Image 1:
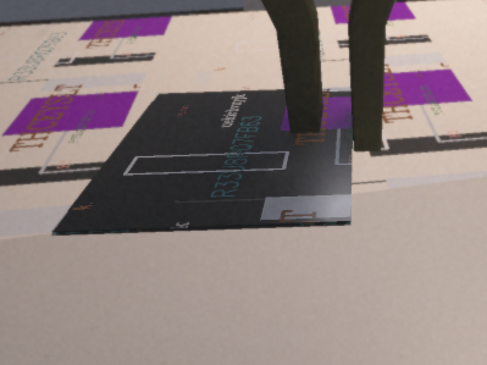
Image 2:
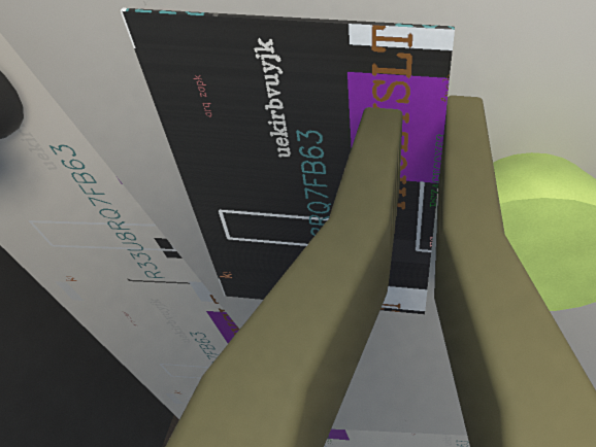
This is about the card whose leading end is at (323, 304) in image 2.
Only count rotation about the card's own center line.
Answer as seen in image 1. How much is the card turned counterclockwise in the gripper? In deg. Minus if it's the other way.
0

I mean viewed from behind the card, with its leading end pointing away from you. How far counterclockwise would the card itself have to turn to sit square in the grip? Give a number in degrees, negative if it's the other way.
0

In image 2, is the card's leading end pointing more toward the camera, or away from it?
Away

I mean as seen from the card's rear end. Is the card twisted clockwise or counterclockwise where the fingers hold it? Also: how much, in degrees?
0 degrees
